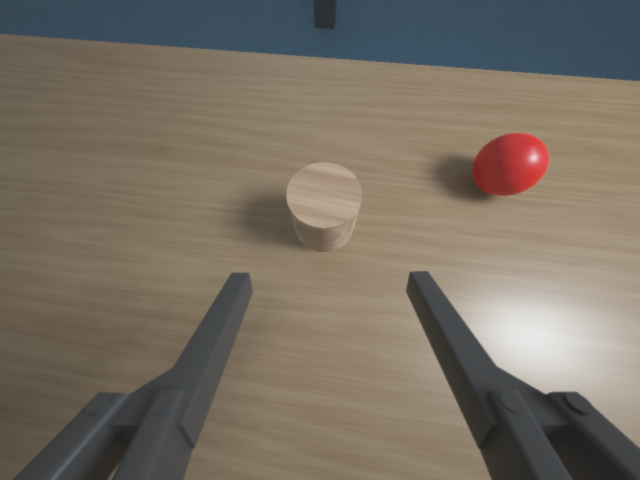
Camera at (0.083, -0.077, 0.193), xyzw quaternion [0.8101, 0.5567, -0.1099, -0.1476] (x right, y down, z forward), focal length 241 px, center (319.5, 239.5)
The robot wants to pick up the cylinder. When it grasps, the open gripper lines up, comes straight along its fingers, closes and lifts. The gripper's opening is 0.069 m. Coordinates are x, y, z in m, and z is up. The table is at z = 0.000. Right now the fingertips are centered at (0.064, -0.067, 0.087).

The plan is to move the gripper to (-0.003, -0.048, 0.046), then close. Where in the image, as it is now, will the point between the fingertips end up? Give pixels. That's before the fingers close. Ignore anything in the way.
(317, 195)

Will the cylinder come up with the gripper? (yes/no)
yes
